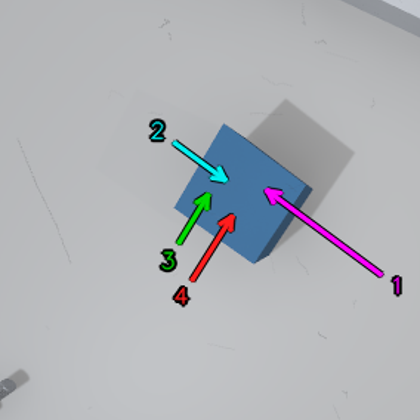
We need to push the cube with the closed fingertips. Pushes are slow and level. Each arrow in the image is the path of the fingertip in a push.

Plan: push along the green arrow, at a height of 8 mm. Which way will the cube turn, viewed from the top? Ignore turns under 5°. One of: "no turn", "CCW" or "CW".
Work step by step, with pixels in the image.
The push goes from [179, 242] to [207, 195].
In the image, it goes mostly up.
The center of mass is at [249, 197]. Projected to the push's height, it's at [254, 198].
The push's line passes left of the center of mass.
Pushing up, left of the center of mass, turns it clockwise.
Answer: CW
